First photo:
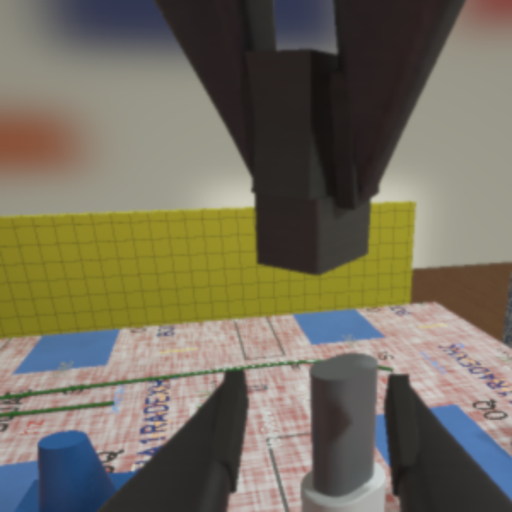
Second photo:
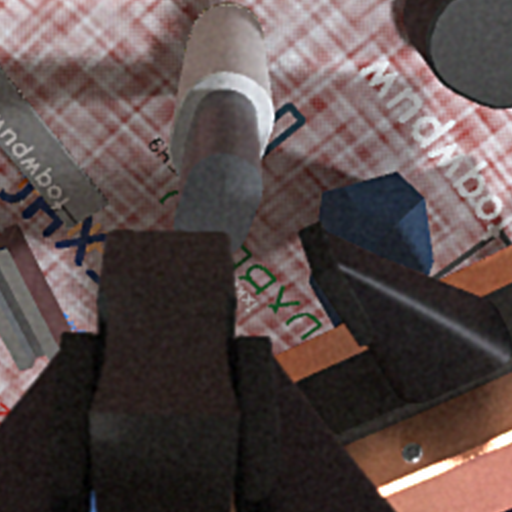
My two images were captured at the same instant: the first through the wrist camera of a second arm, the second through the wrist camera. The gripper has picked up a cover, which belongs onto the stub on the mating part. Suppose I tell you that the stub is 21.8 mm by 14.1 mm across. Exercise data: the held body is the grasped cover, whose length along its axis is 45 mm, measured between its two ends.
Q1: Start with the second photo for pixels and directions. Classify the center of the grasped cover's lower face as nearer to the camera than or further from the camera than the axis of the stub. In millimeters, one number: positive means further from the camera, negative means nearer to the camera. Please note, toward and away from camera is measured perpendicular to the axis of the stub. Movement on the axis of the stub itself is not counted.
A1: 3.3
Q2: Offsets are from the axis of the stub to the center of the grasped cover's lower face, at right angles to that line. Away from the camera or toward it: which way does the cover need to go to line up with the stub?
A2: toward
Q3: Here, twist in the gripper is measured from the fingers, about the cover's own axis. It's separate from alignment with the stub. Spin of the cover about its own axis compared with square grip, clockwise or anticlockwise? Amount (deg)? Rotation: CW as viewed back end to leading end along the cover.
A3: 0°
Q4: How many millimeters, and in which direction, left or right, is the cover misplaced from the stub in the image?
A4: 7.2 mm, left
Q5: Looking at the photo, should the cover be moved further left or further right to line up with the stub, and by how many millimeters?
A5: Further right, 7.2 mm
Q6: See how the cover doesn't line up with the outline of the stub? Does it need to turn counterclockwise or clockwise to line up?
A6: clockwise
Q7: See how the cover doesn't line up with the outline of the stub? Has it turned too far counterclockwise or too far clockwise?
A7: counterclockwise
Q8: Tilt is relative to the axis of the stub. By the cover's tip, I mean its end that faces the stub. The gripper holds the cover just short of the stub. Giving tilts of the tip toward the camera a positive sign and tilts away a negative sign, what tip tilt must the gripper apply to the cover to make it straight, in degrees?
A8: -2°
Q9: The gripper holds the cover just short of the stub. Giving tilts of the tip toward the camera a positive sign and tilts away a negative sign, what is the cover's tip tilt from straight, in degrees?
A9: +2°
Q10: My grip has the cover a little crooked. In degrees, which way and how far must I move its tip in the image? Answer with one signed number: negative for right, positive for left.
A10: -3°
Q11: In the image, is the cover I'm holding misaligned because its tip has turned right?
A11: No
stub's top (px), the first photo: [344, 365]
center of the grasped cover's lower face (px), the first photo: [314, 258]
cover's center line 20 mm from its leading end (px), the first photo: [315, 177]
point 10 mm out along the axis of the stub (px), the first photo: [344, 332]
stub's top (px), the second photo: [217, 207]
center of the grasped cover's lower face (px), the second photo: [166, 303]
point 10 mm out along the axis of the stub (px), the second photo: [216, 231]
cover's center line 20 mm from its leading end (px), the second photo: [165, 383]
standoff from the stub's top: 30.0 mm
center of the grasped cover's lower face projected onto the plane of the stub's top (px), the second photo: [177, 220]
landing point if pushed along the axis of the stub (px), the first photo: [316, 364]
